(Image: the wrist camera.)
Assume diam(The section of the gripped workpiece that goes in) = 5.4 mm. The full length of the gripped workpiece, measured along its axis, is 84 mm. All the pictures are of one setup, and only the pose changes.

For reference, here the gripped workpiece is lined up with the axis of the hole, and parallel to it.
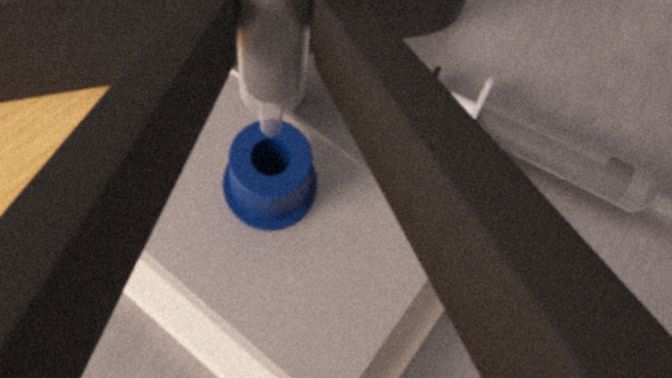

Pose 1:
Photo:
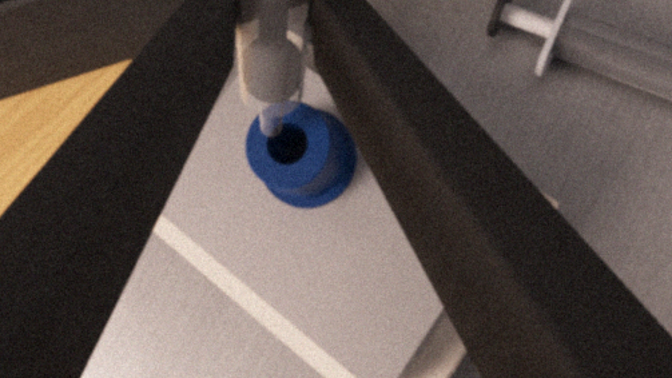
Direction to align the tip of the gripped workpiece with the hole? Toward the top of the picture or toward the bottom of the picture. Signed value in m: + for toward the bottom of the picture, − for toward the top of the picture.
0.003

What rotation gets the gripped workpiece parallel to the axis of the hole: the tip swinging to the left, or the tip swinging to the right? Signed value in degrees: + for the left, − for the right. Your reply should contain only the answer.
-17

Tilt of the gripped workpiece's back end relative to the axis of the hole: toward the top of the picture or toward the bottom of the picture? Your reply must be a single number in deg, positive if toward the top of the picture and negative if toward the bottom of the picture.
12
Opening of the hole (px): (287, 143)
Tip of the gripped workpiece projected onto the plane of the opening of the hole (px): (277, 131)

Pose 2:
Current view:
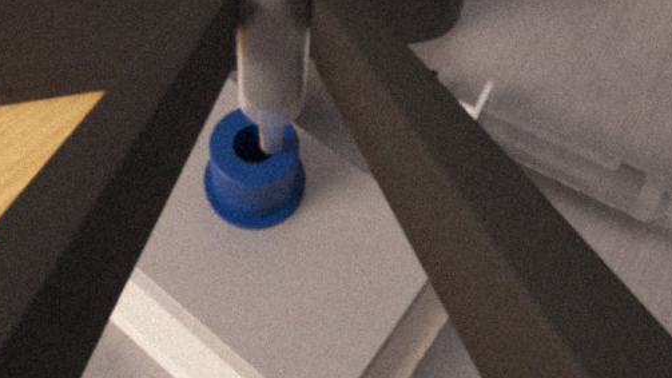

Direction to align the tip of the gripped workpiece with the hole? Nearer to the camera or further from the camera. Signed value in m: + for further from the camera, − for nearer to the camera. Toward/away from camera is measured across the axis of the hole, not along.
0.002

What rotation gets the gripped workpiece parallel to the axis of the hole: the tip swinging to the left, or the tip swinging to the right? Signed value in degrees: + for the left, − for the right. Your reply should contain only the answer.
0

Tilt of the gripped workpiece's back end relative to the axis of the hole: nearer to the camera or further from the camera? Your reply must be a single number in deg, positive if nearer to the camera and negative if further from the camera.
0
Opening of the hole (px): (254, 144)
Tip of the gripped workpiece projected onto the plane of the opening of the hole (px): (271, 150)

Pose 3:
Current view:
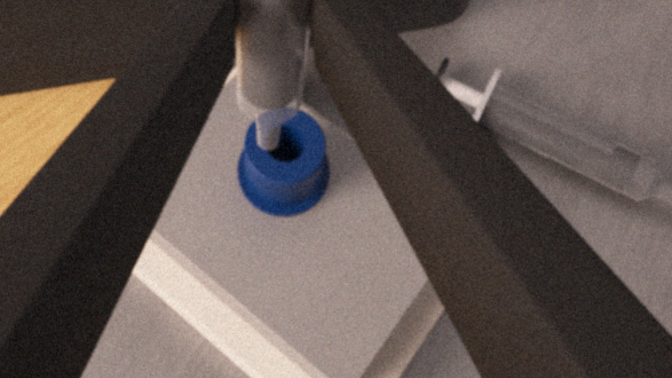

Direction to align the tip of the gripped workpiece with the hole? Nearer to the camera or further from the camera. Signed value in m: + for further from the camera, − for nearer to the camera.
0.008

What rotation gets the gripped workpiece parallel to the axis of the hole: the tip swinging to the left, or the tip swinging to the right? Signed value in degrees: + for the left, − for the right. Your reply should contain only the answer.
-1

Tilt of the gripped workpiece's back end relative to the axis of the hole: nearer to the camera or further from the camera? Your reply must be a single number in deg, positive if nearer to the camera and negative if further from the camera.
-4
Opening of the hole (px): (285, 143)
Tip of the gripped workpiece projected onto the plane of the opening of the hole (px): (267, 174)

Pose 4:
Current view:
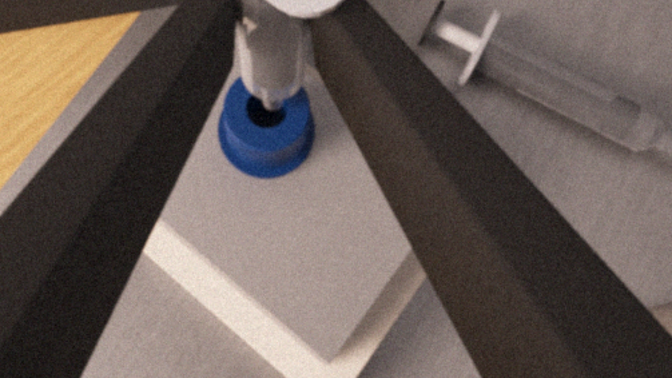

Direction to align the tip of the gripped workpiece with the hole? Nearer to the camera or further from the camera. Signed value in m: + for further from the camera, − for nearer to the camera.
0.000

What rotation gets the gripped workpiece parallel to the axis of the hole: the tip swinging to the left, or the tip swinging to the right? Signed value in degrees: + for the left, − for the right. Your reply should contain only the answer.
1

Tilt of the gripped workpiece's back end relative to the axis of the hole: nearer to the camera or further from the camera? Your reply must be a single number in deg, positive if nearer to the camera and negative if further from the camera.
0
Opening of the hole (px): (266, 108)
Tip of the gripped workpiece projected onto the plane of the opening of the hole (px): (272, 106)

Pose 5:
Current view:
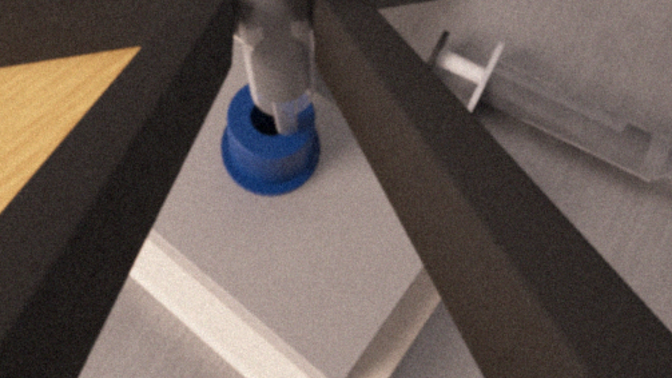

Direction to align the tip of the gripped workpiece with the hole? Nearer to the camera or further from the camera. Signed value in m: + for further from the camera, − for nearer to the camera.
0.003

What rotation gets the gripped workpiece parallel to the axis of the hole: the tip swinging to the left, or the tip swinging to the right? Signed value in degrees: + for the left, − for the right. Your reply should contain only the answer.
4
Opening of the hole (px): (271, 116)
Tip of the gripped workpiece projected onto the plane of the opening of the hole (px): (286, 130)

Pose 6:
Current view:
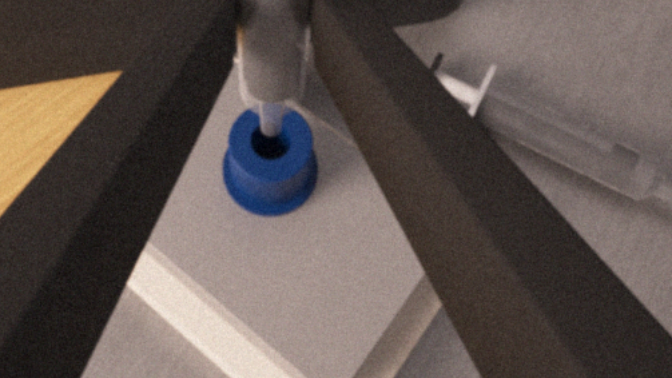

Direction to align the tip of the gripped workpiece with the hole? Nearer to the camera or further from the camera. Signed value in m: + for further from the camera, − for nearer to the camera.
0.002

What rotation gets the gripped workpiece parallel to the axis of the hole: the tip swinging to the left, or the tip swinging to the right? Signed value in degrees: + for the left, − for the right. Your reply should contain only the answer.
0

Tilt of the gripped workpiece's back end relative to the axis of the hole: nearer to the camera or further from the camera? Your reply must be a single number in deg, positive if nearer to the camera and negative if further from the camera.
0
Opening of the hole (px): (270, 140)
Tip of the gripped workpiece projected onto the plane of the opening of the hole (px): (270, 148)

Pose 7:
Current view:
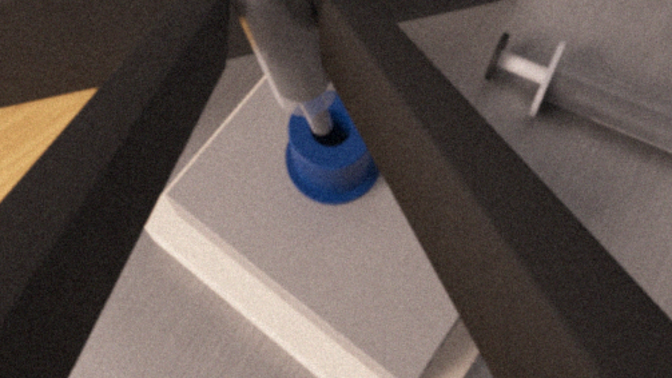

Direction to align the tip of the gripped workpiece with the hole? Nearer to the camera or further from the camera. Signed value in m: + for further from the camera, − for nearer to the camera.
0.004

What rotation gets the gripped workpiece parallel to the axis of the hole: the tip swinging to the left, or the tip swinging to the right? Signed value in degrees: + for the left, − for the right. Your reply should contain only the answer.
6
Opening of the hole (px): (330, 127)
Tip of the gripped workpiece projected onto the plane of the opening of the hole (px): (324, 144)
